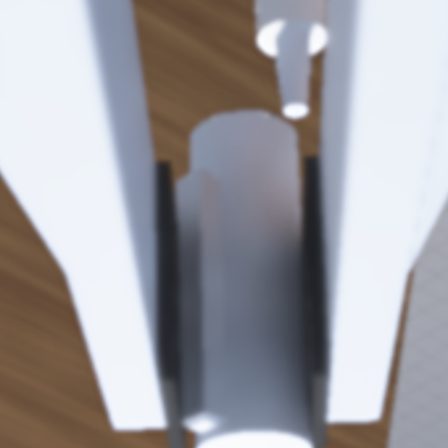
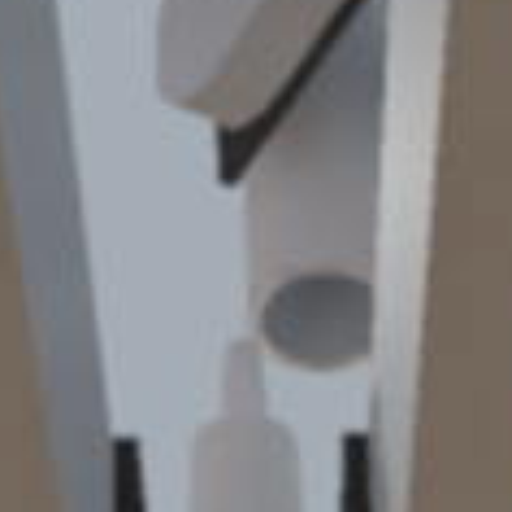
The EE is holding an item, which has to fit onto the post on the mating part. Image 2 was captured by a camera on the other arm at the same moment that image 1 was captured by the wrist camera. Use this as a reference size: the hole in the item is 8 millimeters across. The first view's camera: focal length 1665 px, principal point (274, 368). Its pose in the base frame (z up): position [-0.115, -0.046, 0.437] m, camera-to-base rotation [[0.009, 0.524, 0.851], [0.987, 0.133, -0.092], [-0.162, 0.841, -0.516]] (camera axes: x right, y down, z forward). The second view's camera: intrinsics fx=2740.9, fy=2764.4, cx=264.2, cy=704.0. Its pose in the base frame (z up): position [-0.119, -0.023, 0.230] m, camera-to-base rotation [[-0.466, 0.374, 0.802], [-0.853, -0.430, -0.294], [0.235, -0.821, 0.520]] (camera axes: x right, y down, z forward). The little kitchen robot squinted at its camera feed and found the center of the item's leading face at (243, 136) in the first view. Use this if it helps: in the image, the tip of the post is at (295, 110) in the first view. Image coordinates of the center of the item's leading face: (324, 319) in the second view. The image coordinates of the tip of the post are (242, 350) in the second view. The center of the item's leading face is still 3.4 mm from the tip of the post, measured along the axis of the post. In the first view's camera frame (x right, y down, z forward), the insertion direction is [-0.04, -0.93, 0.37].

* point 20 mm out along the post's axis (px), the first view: (304, 302)
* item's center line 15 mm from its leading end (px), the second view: (317, 150)
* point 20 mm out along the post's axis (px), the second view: (237, 122)
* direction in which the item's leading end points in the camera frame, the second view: [0.02, 0.81, -0.58]
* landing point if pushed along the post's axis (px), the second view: (326, 361)
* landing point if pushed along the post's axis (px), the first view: (242, 104)
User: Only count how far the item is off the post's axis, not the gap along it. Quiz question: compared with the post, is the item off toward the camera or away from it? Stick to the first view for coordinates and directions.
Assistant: Toward it
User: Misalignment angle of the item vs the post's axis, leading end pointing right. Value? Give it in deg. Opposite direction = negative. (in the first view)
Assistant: 0
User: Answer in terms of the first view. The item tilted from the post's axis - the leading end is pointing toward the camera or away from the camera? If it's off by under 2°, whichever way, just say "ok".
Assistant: ok
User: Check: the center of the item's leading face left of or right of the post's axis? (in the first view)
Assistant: left
